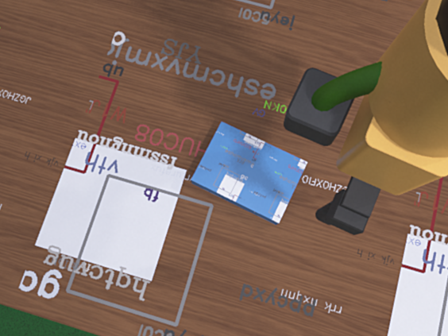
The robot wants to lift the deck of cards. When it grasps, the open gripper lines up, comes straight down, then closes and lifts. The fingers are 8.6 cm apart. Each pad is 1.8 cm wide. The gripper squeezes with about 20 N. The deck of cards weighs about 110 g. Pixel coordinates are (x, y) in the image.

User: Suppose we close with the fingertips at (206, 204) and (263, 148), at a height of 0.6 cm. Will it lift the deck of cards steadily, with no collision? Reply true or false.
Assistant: false
